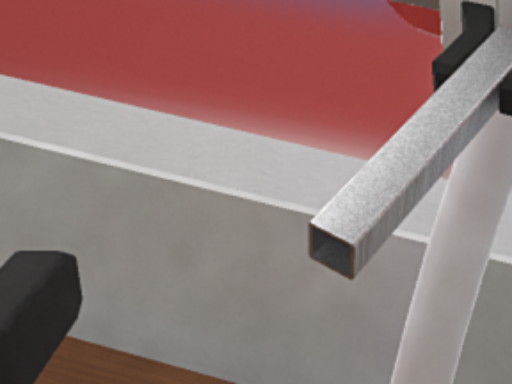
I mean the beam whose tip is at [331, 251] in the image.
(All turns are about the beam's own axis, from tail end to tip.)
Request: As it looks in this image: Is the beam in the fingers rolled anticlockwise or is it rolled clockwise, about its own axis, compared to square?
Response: clockwise
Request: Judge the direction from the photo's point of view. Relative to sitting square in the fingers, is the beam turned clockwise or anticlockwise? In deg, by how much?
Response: 11° clockwise
